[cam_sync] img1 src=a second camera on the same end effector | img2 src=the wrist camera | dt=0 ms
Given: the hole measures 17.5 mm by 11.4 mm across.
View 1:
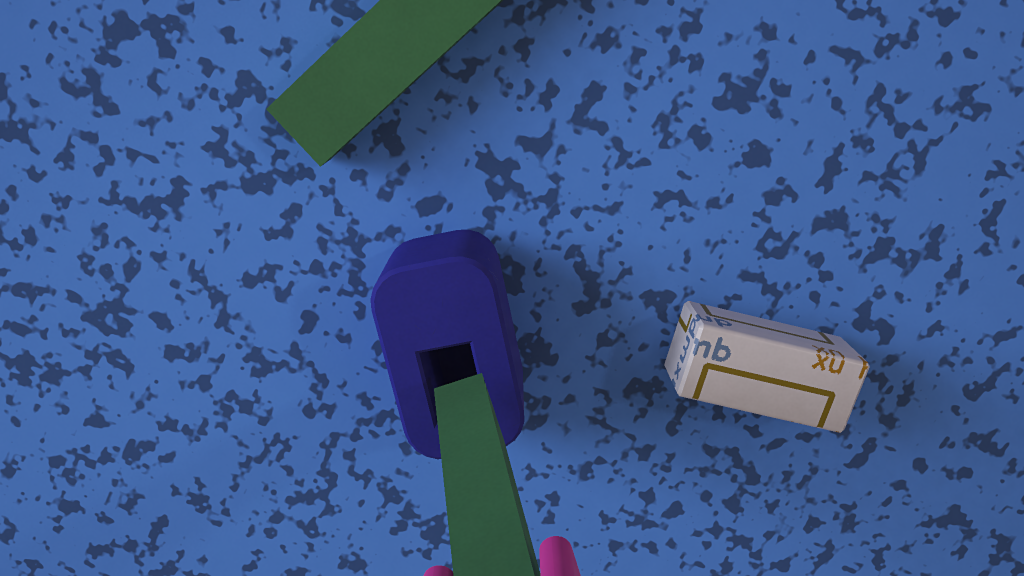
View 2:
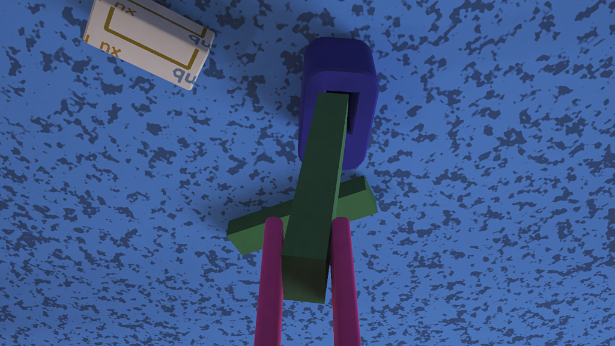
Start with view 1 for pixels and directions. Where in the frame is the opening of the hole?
(453, 385)

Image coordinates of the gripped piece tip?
(469, 415)

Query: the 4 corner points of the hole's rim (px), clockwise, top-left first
(418, 354), (469, 344), (486, 416), (436, 425)

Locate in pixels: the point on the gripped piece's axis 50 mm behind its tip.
(496, 550)

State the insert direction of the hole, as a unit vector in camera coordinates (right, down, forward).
[0.00, -0.30, 0.95]

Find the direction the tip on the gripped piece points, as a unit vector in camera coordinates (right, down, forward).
[-0.13, -0.27, 0.95]

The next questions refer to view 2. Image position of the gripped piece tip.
(332, 113)

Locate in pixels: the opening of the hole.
(339, 112)

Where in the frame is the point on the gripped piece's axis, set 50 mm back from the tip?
(316, 208)

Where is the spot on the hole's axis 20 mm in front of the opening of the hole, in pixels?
(341, 144)

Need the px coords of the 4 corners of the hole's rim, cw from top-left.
(326, 91), (357, 93), (350, 132), (321, 130)

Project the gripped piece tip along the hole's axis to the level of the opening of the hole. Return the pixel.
(331, 102)

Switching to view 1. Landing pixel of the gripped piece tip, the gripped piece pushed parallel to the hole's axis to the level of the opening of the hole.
(471, 399)

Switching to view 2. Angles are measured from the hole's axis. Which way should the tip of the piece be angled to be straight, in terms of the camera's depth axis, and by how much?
Toward the camera, 2°

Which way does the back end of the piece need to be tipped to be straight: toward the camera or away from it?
The back end needs to be tipped away from the camera.

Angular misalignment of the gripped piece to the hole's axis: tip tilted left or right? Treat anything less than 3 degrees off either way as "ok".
Right

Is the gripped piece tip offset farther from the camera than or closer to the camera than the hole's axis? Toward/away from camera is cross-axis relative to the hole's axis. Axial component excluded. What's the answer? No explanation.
Closer

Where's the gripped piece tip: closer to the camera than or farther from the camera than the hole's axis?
Closer

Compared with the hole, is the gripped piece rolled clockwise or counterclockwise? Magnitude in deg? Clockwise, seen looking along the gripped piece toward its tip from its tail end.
Counterclockwise, 5 degrees
